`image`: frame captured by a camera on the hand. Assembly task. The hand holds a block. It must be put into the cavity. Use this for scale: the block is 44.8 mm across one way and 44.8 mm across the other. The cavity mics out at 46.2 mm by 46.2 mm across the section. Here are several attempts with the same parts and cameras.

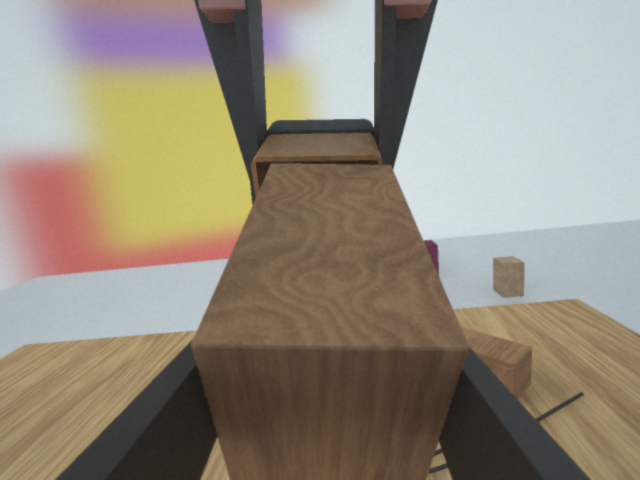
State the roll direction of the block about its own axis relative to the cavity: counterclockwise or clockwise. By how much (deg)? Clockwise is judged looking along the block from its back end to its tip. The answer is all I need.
Clockwise, 2.0°

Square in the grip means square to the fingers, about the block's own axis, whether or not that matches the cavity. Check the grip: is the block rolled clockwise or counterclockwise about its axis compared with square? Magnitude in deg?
0.0°

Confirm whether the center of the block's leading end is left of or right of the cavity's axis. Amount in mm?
Right, 4.7 mm

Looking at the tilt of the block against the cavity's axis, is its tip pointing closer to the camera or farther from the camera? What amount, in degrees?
Farther, 0.2°

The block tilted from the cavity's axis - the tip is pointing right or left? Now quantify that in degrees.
Left, 0.5°

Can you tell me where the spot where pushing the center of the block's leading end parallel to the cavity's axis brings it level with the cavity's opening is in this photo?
(330, 216)

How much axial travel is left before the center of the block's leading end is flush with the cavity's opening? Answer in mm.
0.9 mm

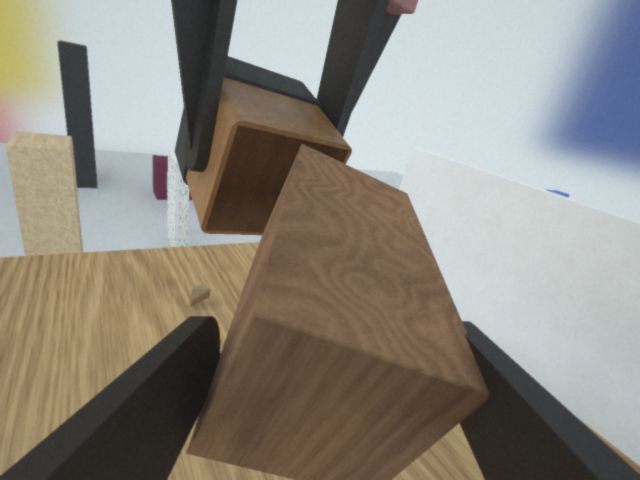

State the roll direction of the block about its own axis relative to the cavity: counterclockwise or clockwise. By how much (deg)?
Clockwise, 1.2°

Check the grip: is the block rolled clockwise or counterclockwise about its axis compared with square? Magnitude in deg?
Clockwise, 24.6°

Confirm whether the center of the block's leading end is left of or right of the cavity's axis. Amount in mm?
Right, 13.3 mm

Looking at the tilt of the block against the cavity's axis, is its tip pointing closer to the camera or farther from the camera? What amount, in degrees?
Farther, 27.3°

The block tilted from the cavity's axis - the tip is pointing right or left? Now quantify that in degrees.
Right, 16.2°

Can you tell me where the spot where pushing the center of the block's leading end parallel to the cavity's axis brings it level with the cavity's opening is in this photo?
(318, 195)

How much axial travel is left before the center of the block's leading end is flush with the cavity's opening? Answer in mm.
13.5 mm

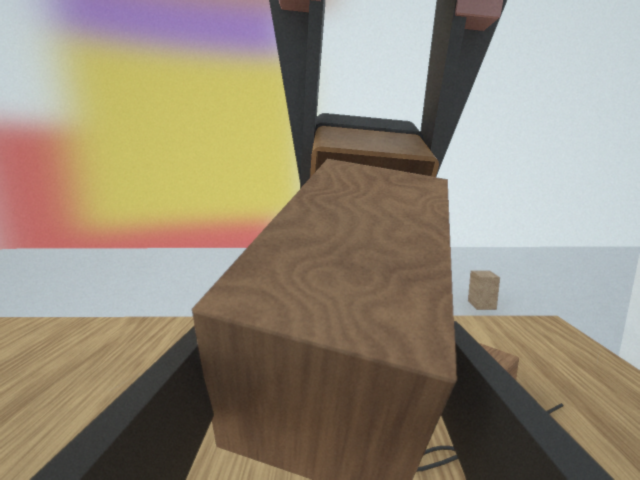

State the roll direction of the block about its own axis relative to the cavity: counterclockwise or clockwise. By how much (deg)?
Counterclockwise, 0.3°

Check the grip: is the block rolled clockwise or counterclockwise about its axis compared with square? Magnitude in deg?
Clockwise, 4.0°

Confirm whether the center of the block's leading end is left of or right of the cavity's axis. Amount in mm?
Right, 2.8 mm

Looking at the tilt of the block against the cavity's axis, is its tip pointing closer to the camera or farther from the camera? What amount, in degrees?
Farther, 4.3°

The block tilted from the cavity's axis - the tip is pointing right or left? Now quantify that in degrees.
Right, 13.9°

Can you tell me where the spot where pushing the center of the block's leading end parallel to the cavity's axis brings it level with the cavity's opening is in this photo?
(374, 212)

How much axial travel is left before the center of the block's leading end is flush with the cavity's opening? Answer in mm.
7.7 mm

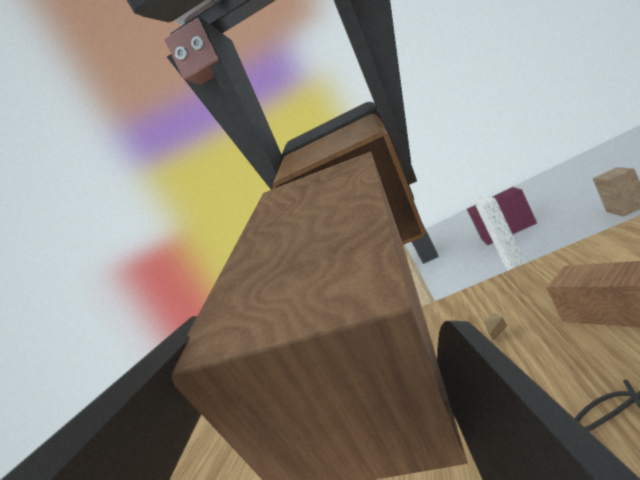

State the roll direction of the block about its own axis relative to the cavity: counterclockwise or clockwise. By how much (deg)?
Clockwise, 3.8°

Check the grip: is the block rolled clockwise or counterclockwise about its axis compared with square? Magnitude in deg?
Counterclockwise, 22.8°

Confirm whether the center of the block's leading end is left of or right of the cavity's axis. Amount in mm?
Left, 6.4 mm

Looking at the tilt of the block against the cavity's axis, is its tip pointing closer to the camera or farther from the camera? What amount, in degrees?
Farther, 2.2°

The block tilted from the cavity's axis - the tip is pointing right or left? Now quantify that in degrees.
Right, 1.0°

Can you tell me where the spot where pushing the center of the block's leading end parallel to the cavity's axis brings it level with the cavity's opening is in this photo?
(336, 217)

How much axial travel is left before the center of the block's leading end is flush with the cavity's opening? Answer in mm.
3.5 mm
